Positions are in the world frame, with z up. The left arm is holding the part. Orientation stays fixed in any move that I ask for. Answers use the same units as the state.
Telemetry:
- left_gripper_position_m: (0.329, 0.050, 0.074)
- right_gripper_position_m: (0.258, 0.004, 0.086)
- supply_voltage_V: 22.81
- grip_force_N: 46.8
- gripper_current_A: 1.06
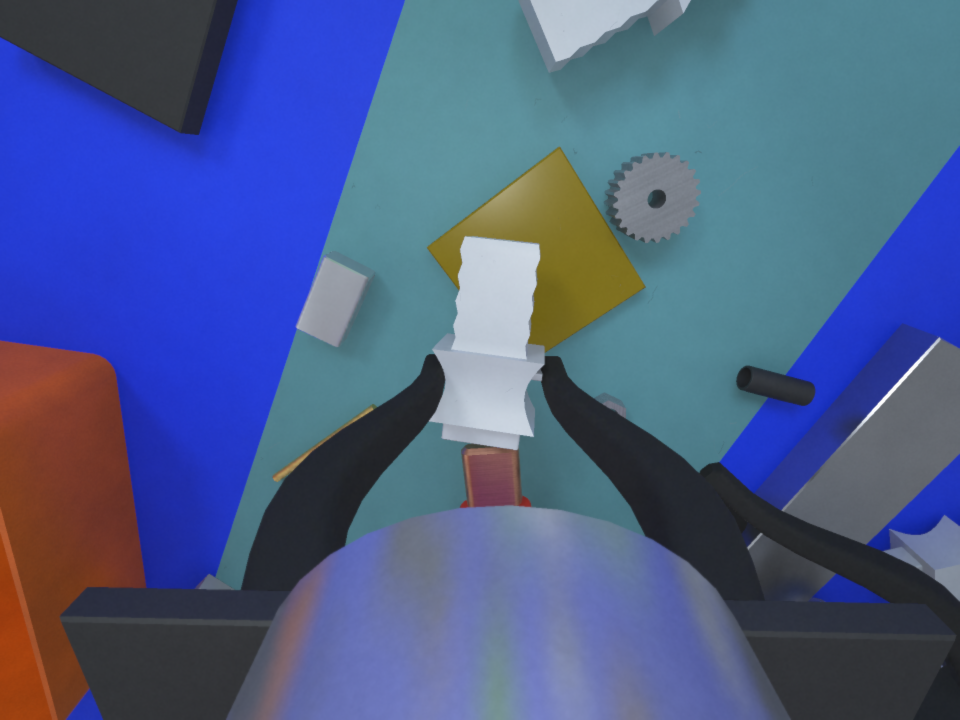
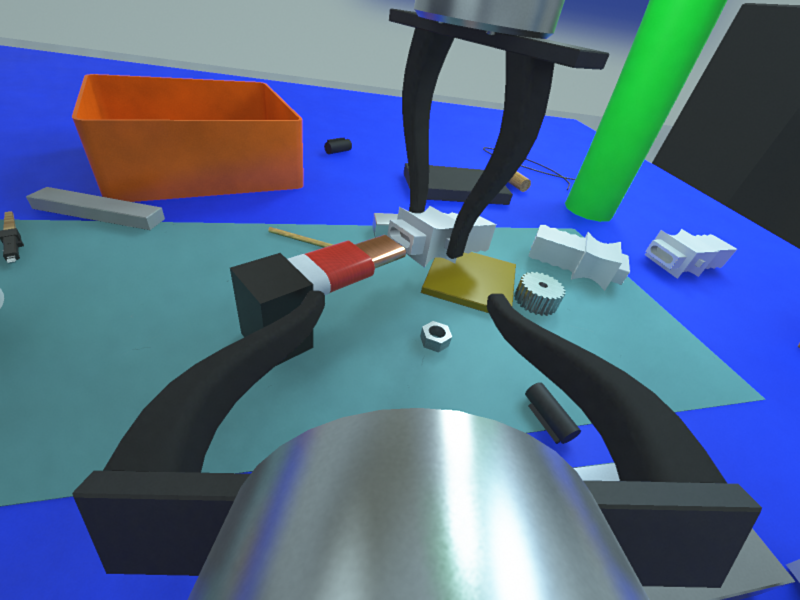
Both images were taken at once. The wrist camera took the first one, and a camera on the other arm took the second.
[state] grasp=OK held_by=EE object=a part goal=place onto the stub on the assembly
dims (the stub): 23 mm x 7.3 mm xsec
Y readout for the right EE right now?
0.004 m
